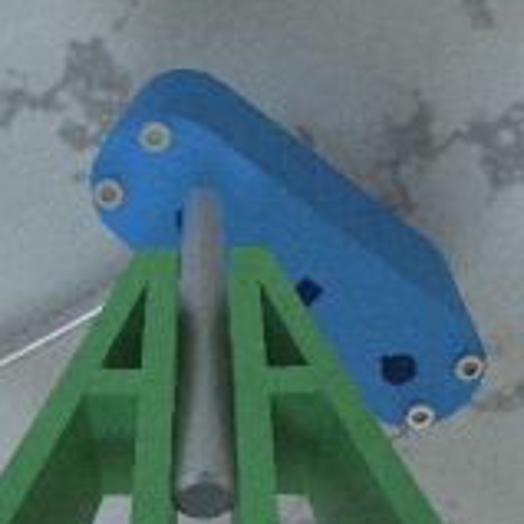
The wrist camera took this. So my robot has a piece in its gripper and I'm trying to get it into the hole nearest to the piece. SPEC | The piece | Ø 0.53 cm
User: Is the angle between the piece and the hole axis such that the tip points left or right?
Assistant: Left
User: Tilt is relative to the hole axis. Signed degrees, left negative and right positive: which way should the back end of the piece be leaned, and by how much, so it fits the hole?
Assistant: -5°
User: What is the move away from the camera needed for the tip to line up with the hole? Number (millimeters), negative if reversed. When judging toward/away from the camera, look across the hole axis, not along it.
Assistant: 6.9
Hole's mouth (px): x=193, y=221
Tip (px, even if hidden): x=202, y=202
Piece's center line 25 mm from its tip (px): x=203, y=281
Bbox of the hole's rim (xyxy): [175, 204, 211, 238]
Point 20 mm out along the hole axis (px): x=179, y=275
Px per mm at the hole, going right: 6.5
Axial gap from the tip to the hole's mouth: 9.4 mm
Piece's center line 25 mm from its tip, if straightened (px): x=185, y=276
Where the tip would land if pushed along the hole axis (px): x=207, y=181
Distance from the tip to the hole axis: 7.0 mm
